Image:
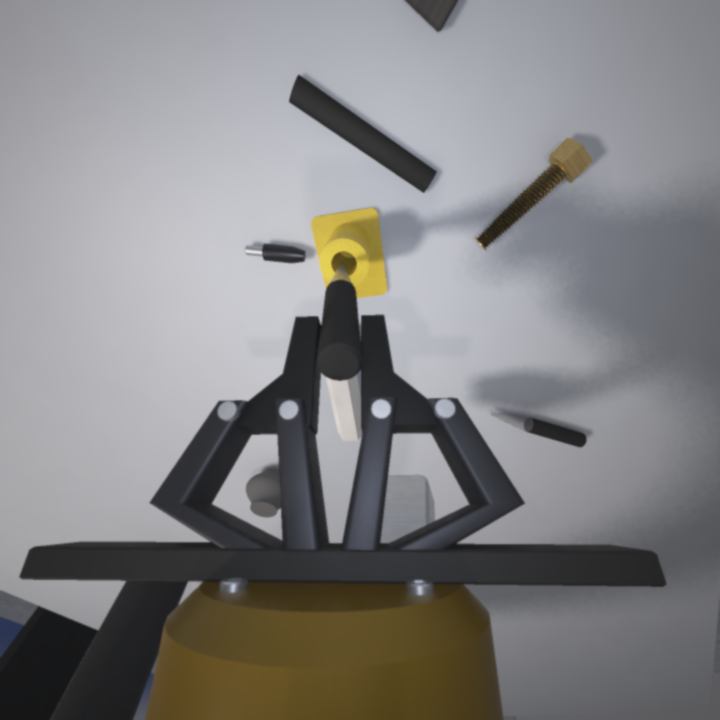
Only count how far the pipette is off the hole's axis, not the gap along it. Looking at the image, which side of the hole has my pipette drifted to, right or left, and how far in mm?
Left, 1 mm

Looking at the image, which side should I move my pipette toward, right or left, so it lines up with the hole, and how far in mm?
Right, 1 mm

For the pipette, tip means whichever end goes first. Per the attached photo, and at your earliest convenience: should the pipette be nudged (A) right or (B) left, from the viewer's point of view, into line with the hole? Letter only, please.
A

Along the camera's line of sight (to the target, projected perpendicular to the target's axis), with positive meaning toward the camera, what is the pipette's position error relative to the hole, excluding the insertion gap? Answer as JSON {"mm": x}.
{"mm": 1}

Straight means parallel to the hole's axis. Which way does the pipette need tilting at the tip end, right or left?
Right

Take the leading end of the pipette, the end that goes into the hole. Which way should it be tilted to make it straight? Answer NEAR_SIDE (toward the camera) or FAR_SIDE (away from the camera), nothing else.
NEAR_SIDE

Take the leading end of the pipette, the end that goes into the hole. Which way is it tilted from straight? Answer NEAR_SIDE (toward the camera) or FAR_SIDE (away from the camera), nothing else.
FAR_SIDE
